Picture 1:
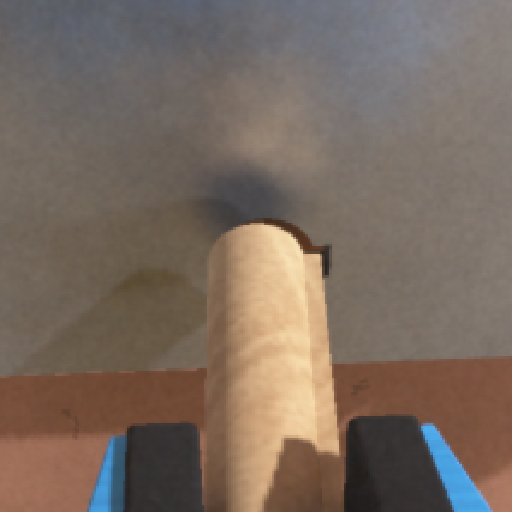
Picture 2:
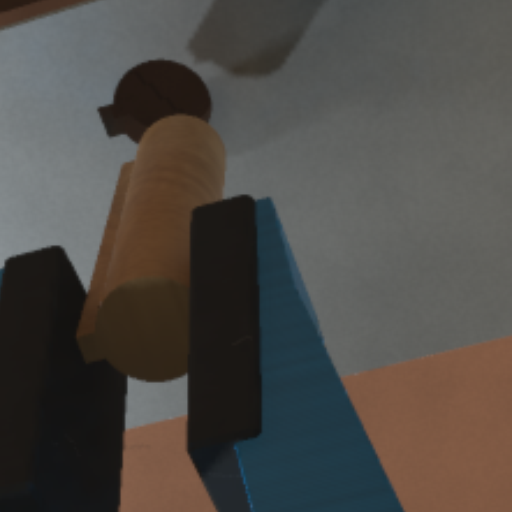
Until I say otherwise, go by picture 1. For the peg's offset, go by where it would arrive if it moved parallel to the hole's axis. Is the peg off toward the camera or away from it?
toward

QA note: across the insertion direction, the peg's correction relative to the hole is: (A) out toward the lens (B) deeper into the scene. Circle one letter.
B

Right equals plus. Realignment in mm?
1.1 mm

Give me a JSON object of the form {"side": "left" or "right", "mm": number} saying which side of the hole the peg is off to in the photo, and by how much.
{"side": "left", "mm": 1.1}

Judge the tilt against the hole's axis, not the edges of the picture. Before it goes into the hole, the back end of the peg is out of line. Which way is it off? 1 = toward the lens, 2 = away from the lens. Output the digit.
2

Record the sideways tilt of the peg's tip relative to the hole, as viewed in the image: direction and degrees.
Right, 4°
